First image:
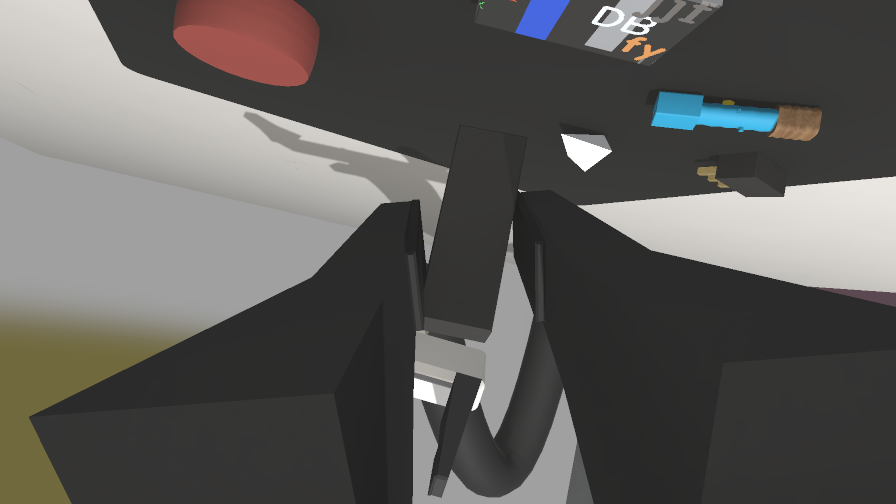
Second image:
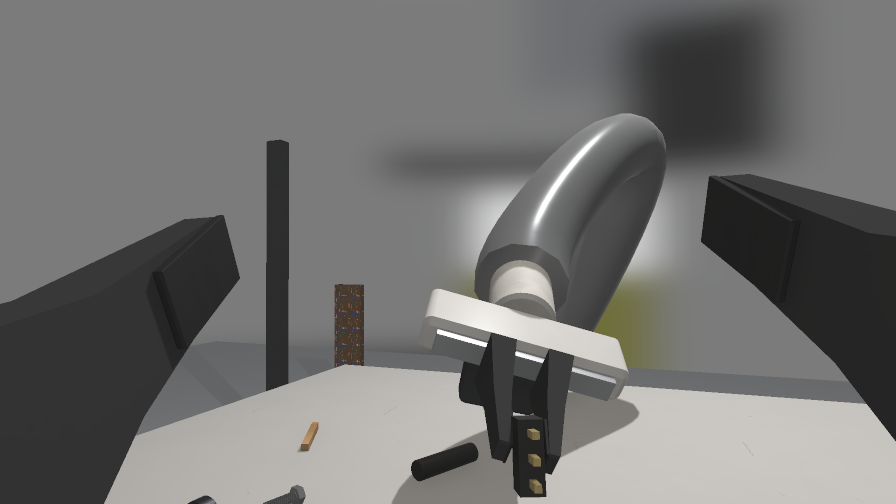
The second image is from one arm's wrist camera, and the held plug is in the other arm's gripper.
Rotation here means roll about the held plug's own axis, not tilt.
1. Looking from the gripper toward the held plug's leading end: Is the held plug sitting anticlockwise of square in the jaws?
no
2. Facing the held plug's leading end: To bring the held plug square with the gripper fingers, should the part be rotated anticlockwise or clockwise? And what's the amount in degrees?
clockwise, 16°
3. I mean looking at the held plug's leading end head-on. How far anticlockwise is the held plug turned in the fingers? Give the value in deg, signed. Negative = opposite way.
16
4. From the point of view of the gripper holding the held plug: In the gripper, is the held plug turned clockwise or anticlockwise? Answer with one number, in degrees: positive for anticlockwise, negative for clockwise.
-16
